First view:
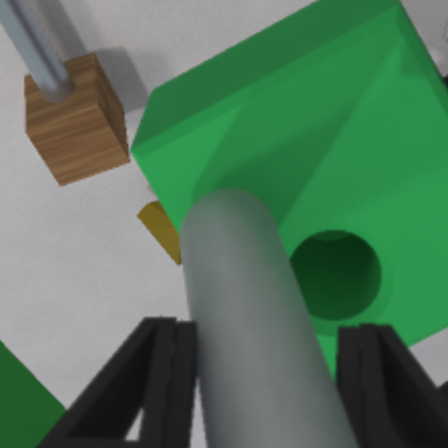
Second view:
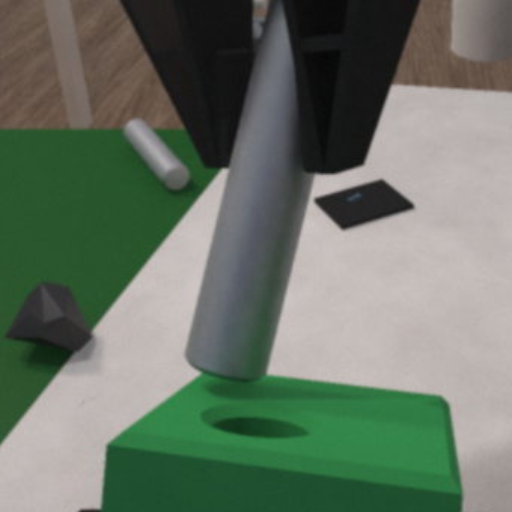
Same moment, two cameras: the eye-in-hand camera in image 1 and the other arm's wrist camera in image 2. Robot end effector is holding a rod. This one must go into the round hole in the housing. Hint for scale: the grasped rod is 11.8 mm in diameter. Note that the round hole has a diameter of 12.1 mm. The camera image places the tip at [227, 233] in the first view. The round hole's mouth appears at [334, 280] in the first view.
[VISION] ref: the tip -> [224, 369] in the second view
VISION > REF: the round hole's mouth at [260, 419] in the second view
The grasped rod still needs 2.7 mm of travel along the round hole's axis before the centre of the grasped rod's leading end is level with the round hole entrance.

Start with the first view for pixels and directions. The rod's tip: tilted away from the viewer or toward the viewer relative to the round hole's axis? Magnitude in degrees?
away, 4°
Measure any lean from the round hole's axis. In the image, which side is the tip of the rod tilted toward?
Left
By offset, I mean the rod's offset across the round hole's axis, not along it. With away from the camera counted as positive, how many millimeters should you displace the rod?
7.3 mm
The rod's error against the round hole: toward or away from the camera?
Toward
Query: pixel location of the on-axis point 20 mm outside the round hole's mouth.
[343, 373]
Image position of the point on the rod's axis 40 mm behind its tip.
[272, 414]
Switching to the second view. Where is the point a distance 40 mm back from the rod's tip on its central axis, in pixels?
[291, 89]
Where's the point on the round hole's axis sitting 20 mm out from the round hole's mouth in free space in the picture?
[274, 256]
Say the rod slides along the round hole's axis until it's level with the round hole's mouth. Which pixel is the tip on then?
[222, 388]
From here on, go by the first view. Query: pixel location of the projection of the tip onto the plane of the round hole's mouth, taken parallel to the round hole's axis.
[228, 223]
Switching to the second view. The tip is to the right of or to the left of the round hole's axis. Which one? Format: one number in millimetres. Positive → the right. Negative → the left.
-5.3
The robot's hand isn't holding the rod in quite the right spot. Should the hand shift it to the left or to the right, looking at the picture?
It should shift it to the right.
